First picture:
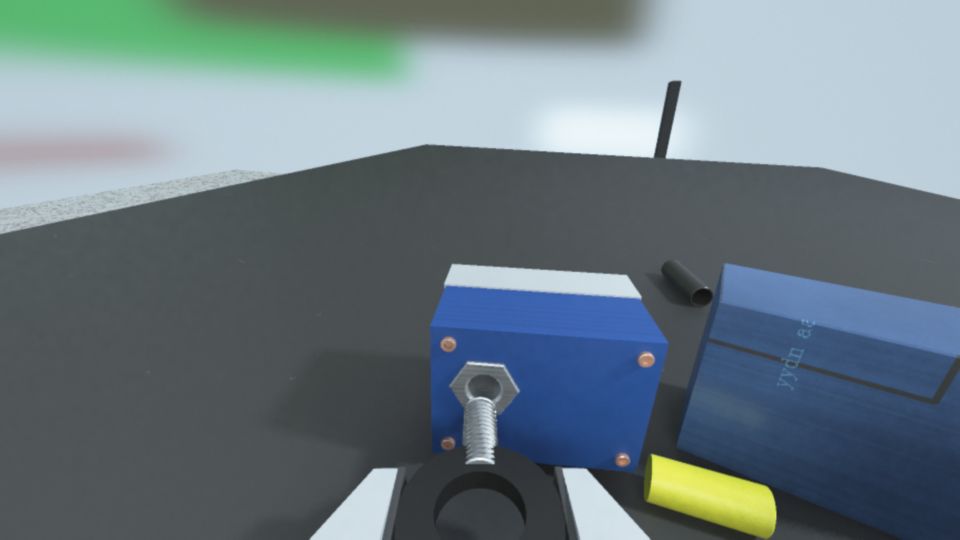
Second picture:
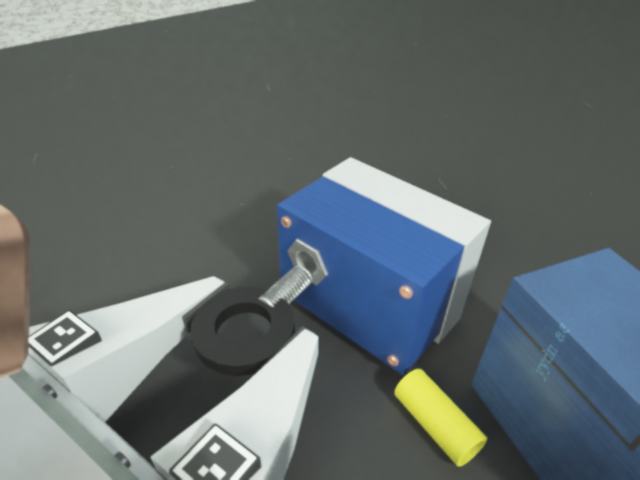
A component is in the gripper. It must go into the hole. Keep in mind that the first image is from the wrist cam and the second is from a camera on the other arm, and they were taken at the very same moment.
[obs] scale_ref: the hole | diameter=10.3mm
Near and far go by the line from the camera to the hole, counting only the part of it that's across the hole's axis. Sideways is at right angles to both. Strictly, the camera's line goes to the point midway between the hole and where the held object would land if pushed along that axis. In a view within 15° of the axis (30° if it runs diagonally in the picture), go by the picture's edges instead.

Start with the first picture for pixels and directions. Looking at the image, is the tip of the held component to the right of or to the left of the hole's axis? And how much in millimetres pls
Left, 0.6 mm
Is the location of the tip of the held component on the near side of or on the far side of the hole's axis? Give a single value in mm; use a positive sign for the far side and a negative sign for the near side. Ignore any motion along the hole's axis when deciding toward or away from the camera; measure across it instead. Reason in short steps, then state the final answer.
The first picture: tip at x=480, y=408, hole at x=484, y=389
The second picture: tip at x=302, y=274, hole at x=306, y=263
Let g be the gap along the axis, d the offset away from the first picture's camera, and s the offset to the right in the first picture
s ≈ -0.6 mm
In the first picture it looks 5.7 mm out along the axis: 0.64 g + 0.77 d = 5.7
In the second picture it looks 4.0 mm out along the axis: 0.84 g + 0.45 d - 0.29 s = 4.0
Solving: g = 1.1 mm, d = 6.5 mm
Final answer: +6.5
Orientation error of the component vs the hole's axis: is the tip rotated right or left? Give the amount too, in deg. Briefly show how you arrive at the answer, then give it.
Tip at x=480, y=408
30 mm back along its center line: x=480, y=496
If it were straight, that would be at x=469, y=496
The difference has a component of 10.3 px right
At about 4.14 px/mm, that's 10.3 / 4.14 = 2.5 mm
Its back end leans asin(2.5 / 30) = 5° that way, so its tip points left
Final answer: Left, 5 degrees
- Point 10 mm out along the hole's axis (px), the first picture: x=481, y=413
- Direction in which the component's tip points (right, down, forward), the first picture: [0.00, -0.38, 0.92]
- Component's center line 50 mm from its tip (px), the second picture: x=215, y=353
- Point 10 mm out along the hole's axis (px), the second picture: x=289, y=275
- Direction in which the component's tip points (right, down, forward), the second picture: [0.59, -0.51, 0.62]
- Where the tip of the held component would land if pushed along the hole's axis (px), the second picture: x=304, y=273
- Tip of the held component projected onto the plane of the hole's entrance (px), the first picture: x=480, y=406
